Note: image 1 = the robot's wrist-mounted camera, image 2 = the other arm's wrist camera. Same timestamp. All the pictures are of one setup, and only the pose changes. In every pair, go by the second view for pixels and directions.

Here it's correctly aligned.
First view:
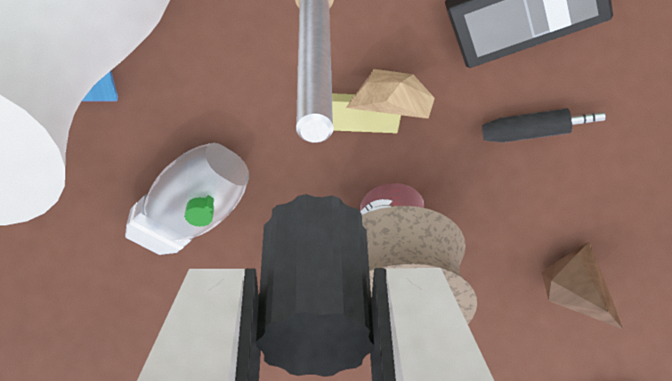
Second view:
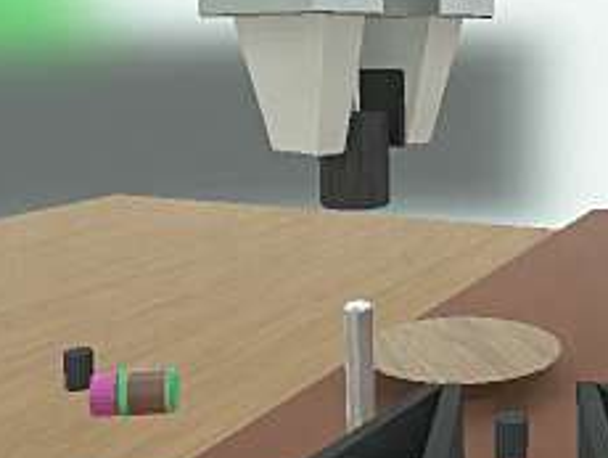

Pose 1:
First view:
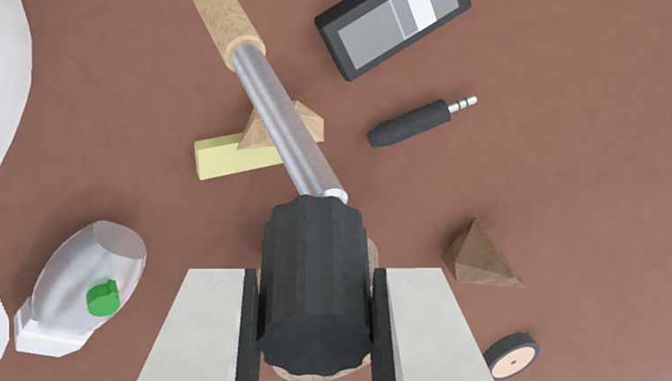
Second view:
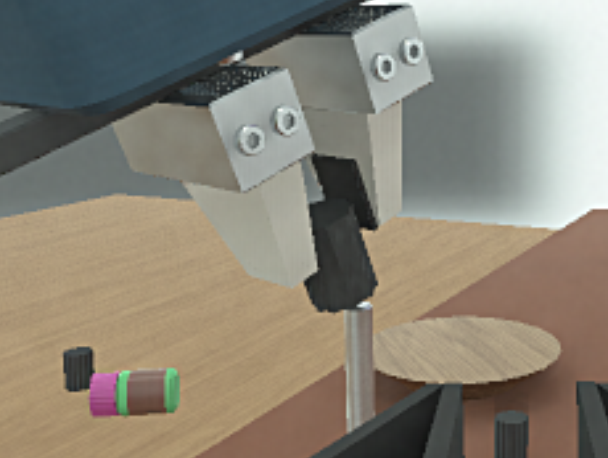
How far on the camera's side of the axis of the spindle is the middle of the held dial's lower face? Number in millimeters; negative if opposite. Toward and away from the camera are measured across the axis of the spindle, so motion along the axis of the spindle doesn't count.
3

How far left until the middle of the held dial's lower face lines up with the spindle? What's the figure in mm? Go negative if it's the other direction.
-3

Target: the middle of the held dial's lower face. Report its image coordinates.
x=345, y=293

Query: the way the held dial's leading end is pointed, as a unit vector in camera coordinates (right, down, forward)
[0.23, 0.88, 0.42]

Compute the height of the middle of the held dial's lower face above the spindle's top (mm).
3 mm

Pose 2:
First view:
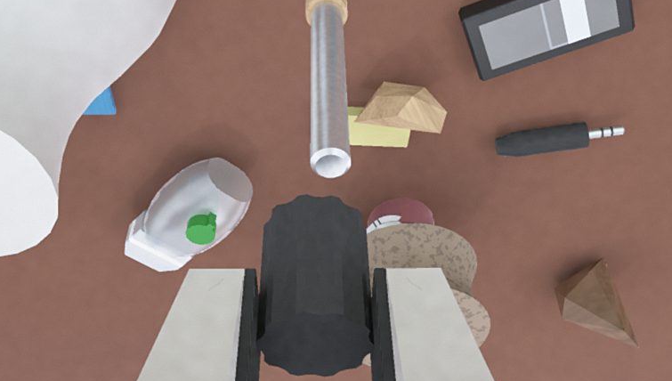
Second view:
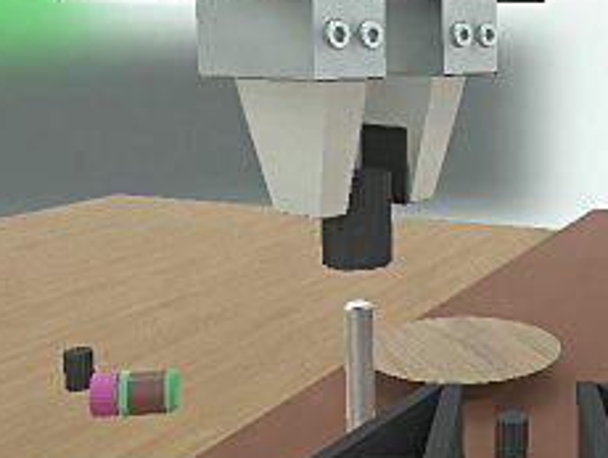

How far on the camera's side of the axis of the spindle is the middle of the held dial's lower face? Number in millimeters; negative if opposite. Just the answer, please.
4

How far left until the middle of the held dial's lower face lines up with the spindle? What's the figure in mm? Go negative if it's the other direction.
0

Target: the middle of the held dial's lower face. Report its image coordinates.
x=357, y=262

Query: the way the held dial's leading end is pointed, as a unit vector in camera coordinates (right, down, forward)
[0.00, 0.99, 0.15]

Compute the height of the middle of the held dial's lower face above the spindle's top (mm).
11 mm

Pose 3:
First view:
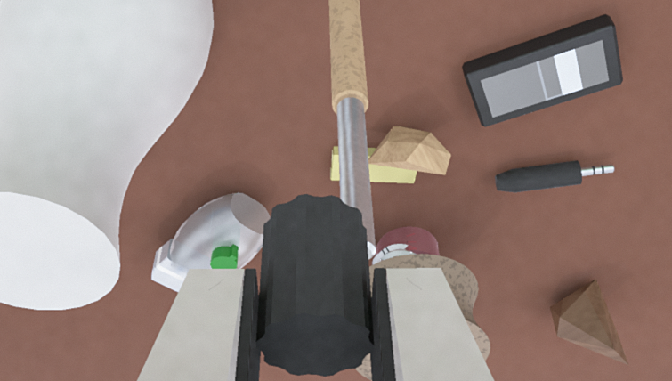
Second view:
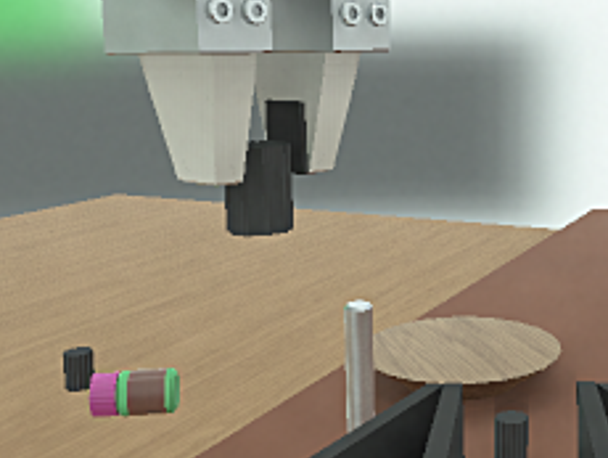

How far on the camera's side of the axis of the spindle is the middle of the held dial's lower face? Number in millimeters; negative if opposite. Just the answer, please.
-14

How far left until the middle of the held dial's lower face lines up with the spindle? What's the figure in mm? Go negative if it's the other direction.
-21

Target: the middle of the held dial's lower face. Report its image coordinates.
x=260, y=229

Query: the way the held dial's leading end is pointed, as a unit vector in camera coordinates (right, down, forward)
[0.00, 0.99, 0.15]

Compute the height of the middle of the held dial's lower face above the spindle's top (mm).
15 mm

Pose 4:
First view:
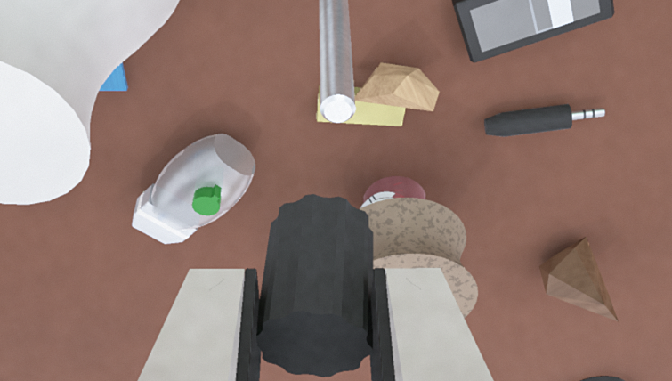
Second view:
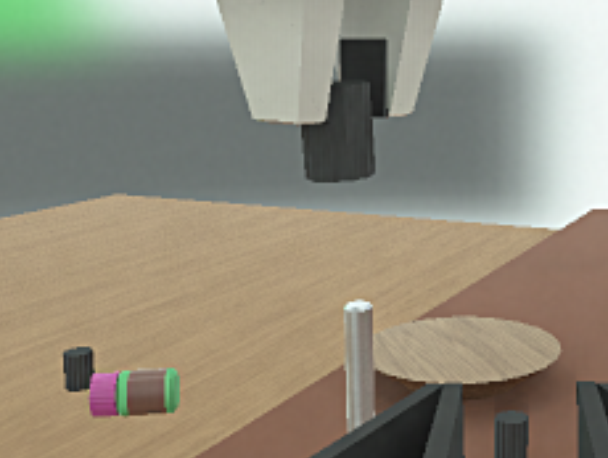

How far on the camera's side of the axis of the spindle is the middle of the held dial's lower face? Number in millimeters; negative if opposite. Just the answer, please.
1

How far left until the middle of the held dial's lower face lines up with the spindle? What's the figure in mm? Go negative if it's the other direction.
-3

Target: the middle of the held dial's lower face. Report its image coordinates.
x=341, y=175

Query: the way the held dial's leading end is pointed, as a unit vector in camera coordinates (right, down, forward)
[0.05, 0.98, 0.20]

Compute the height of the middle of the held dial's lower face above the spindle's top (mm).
30 mm

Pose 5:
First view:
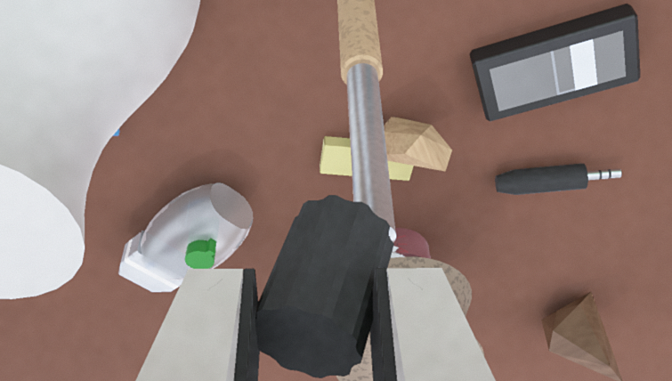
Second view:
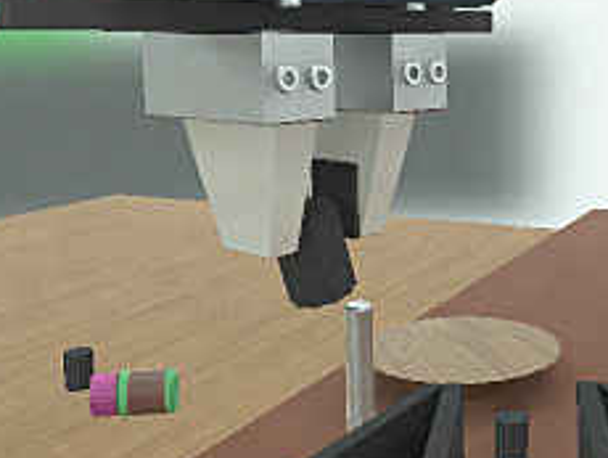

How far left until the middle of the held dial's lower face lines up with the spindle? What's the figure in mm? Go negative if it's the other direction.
-8

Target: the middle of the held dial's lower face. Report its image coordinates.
x=323, y=291

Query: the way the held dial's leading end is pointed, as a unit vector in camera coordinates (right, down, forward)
[0.18, 0.91, 0.36]

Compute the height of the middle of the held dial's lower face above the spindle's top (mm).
3 mm
